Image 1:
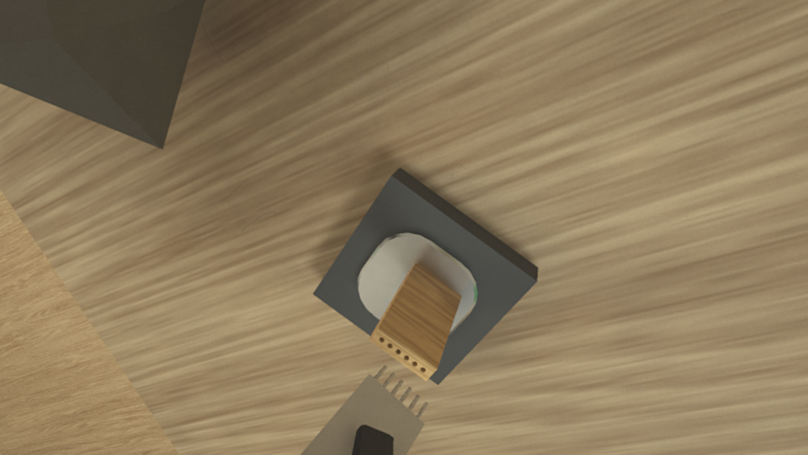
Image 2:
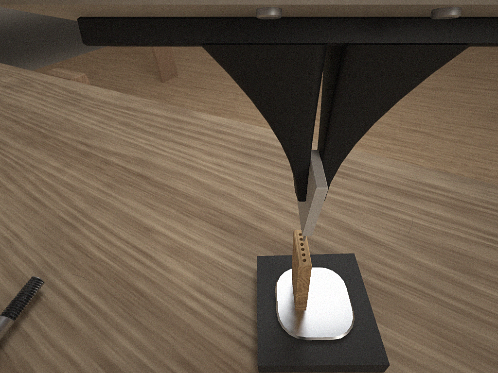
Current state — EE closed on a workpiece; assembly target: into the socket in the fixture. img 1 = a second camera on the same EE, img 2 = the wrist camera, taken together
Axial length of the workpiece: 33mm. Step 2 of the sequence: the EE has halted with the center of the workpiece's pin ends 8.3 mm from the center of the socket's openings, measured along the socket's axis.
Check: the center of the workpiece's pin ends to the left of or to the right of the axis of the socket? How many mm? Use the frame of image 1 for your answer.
4 mm right
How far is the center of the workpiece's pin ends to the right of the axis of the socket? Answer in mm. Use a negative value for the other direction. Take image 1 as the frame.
4
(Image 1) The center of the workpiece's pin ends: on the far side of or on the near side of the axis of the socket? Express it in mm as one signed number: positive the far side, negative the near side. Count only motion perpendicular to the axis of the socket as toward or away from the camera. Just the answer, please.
1
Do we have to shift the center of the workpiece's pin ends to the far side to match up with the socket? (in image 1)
no
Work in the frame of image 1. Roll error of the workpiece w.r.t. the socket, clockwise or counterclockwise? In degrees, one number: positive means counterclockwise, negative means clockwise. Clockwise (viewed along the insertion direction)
1
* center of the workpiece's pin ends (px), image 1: (405, 385)
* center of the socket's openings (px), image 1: (402, 355)
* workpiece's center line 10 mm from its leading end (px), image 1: (386, 412)
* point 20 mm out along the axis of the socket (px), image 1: (376, 410)
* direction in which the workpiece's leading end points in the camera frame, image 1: [0.43, -0.33, 0.84]
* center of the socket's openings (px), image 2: (302, 246)
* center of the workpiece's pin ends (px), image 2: (301, 226)
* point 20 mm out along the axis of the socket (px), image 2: (305, 212)
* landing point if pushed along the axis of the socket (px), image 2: (300, 239)
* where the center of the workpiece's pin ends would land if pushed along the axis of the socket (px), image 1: (414, 363)
